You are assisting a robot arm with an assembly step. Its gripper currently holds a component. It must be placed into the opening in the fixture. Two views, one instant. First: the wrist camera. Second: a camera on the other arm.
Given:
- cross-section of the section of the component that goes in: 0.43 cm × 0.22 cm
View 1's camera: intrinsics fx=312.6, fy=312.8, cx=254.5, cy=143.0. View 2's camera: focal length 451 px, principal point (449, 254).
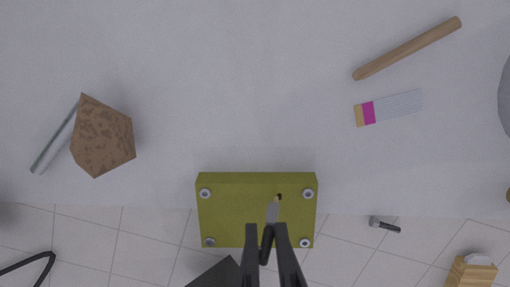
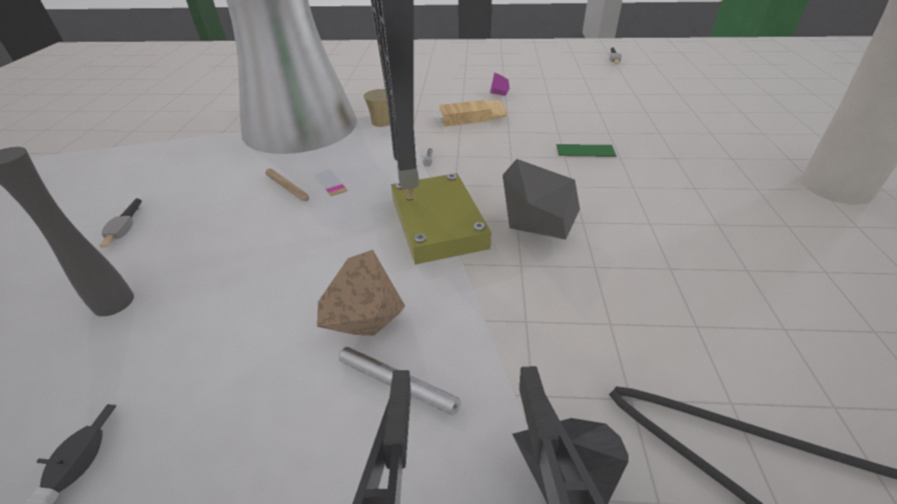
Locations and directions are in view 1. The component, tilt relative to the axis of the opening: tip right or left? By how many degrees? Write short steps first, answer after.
Tip at (276, 199)
30 mm back along its center line: (268, 233)
If it were straight, that would be at (278, 236)
The difference has a component of 9.6 px left
At about 2.15 px/mm, that's 9.6 / 2.15 = 4.5 mm
Its tail end leans asin(4.5 / 30) = 9° that way, so its tip points right
So: Right, 9°
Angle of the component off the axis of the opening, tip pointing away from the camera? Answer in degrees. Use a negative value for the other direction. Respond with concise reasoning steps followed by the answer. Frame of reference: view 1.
If it were straight, the component would be seen about 35° from end-on
It's seen about 32° from end-on
Its tail end leans 35 - 32 = 3° toward the camera, so its tip points away from the camera
So: +3
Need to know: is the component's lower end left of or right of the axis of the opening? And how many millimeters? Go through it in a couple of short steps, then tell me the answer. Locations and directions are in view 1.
Tip at (276, 199), opening at (279, 196)
Gap along the axis ≈ 2.0 mm
Pushed straight in, it lands at (276, 197)
Its miss has a component of 3.2 px left
Scale that way ≈ 1.8 px/mm
Offset = 3.2 / 1.8 = 1.8 mm
So: Left, 1.8 mm
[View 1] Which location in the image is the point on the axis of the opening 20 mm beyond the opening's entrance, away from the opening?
(281, 219)
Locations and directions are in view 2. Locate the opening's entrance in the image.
(410, 199)
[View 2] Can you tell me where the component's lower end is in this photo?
(411, 197)
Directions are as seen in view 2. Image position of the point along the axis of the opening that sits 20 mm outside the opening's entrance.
(407, 171)
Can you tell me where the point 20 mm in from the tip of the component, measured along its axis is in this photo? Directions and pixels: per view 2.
(407, 173)
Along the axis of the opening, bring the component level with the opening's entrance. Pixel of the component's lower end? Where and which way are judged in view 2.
(411, 200)
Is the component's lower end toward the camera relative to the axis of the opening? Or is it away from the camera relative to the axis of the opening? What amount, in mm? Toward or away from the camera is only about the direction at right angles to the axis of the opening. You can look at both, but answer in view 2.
Toward, 1.7 mm
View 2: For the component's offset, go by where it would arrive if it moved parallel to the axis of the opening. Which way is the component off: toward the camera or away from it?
Toward the camera, 1.7 mm.
